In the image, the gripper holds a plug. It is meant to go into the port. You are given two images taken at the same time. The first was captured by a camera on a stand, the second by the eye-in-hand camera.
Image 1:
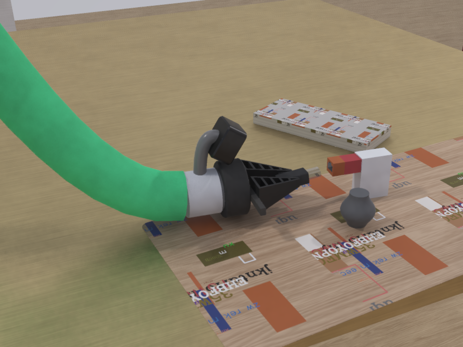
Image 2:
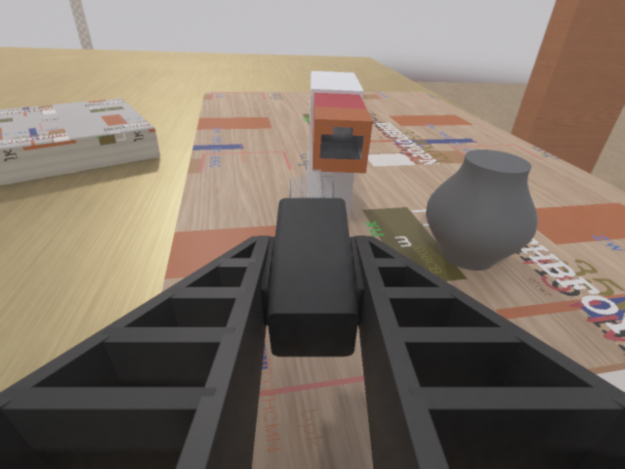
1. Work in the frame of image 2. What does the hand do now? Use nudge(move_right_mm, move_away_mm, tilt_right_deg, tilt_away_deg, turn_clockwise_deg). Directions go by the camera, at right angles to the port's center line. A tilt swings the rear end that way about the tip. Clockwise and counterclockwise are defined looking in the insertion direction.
nudge(9.4, -7.1, 0, -8, 2)
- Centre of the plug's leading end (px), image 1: (318, 171)
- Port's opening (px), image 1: (330, 167)
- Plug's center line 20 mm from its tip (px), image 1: (302, 176)
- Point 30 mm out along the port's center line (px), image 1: (304, 170)
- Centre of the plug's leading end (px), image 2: (311, 186)
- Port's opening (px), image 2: (341, 147)
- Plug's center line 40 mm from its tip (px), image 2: (312, 297)
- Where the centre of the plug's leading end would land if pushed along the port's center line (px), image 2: (311, 173)
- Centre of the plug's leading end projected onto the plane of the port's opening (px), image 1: (326, 170)
